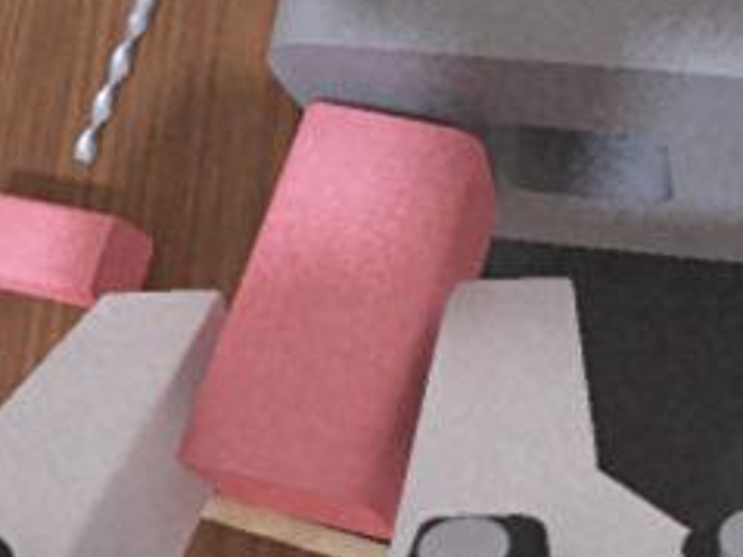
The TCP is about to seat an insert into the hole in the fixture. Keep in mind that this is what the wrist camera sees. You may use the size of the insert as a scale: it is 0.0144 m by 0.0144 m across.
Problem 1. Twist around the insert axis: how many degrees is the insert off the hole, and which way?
4°, clockwise

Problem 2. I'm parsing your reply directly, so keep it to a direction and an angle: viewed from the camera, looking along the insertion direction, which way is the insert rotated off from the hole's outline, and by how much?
clockwise 4°

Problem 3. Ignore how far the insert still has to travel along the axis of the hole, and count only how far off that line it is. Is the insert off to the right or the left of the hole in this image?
The left

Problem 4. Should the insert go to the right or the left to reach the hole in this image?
The right

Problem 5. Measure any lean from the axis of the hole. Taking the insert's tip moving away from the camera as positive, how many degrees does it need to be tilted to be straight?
-6°

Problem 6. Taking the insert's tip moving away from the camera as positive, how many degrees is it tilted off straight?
6°

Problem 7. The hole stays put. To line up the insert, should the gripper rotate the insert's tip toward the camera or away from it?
Rotate the tip 6° toward the camera.

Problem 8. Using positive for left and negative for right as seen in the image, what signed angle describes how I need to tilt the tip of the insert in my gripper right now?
6°
